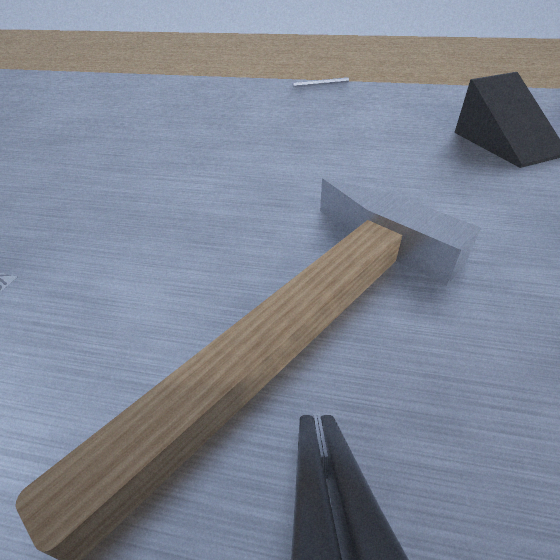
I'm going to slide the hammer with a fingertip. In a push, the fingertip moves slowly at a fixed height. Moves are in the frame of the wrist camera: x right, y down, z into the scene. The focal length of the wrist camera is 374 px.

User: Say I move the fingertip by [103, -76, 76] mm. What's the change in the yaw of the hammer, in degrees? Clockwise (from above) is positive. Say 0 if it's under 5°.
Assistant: -32
